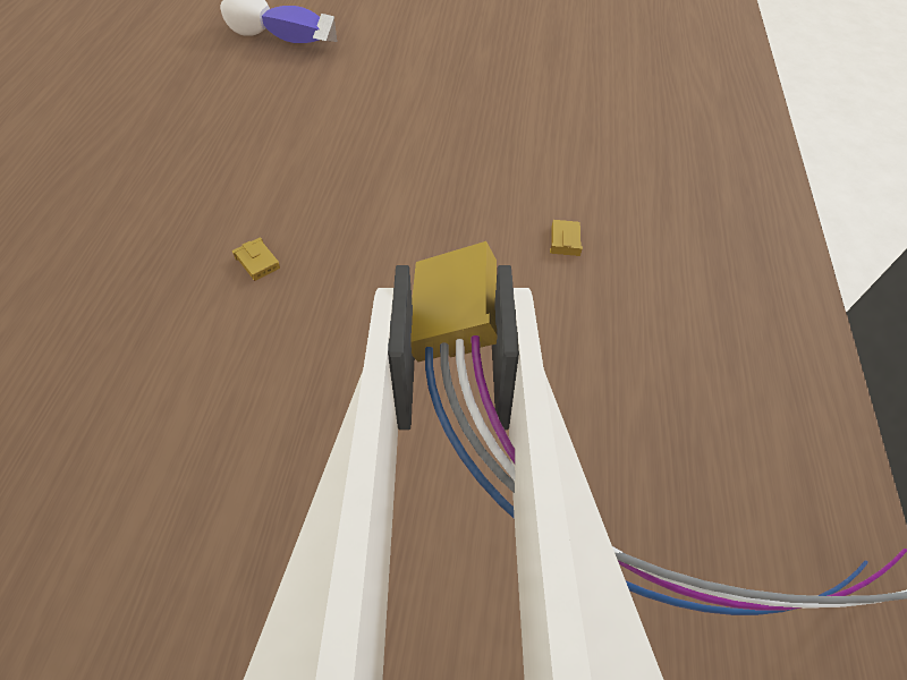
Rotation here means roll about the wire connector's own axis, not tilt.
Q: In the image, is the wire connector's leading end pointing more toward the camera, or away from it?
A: away
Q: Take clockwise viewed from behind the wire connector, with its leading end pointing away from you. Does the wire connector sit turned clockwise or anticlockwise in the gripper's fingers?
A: anticlockwise
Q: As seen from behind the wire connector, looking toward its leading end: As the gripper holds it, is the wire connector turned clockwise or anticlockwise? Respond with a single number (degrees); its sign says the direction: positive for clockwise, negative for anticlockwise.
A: -24
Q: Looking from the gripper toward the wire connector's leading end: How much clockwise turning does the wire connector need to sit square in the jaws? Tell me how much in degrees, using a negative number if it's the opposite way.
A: 24
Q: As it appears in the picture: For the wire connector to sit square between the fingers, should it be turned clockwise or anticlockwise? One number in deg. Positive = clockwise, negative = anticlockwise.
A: 24
